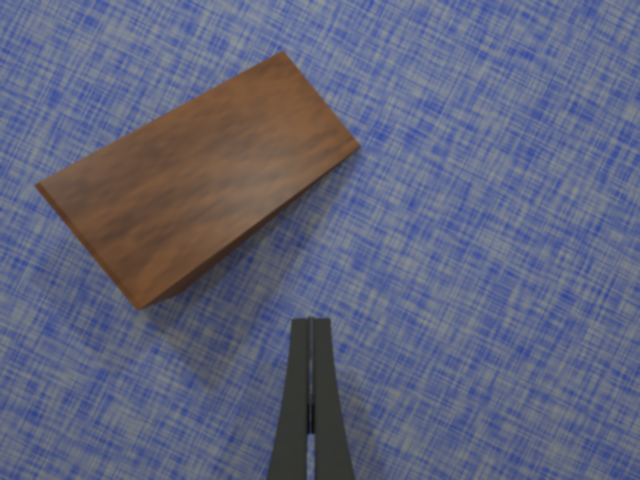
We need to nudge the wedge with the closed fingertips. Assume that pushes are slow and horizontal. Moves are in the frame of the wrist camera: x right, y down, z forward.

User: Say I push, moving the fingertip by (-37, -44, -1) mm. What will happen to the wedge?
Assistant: It slides along with almost no turn.

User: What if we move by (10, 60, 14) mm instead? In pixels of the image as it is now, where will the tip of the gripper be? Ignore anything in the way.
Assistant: (337, 476)

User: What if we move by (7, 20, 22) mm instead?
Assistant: (328, 369)

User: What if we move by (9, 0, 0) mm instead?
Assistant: (336, 332)

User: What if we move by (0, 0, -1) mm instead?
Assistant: (311, 333)
